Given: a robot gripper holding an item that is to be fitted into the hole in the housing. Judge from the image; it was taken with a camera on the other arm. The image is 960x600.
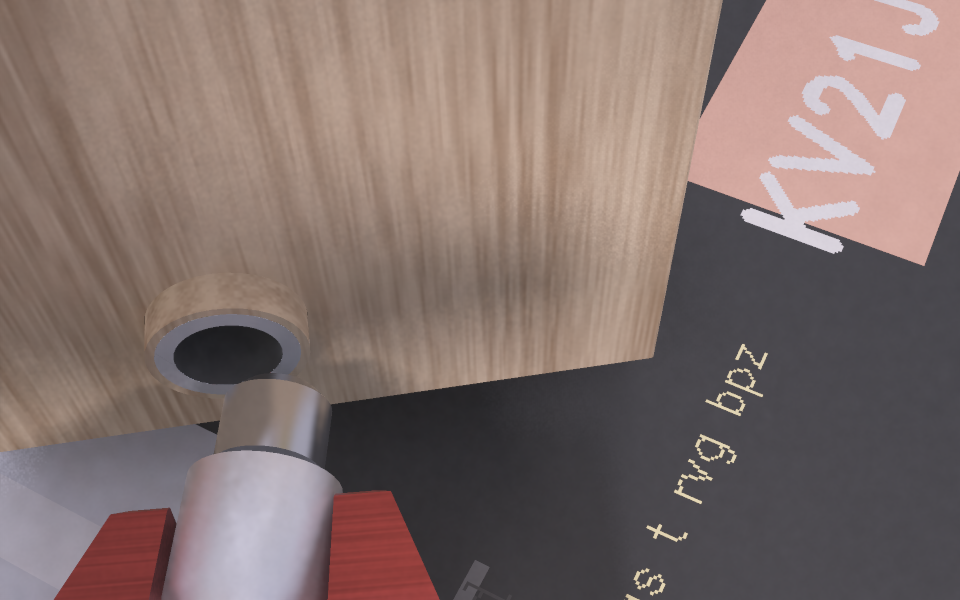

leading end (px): (280, 392)
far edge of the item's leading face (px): (281, 410)
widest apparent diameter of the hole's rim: 109 px
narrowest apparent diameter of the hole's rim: 59 px
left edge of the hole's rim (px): (173, 359)
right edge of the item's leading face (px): (318, 396)
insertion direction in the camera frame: [-0.16, -0.80, 0.57]
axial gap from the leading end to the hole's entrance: 8 mm
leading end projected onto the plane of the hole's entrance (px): (277, 346)
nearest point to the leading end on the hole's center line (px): (230, 402)
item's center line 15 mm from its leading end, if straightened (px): (287, 491)
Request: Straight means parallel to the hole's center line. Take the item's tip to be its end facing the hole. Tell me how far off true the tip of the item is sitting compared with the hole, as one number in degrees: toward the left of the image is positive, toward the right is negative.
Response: -11.3°
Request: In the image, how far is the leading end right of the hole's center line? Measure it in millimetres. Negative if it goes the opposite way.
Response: 7
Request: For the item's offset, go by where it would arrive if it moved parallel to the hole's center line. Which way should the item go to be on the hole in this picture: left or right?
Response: left
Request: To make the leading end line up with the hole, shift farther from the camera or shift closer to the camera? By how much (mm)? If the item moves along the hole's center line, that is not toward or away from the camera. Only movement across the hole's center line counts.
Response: 2 mm farther
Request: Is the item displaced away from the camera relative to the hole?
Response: No
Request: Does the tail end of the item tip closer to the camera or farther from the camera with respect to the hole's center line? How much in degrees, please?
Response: 2.4 degrees farther
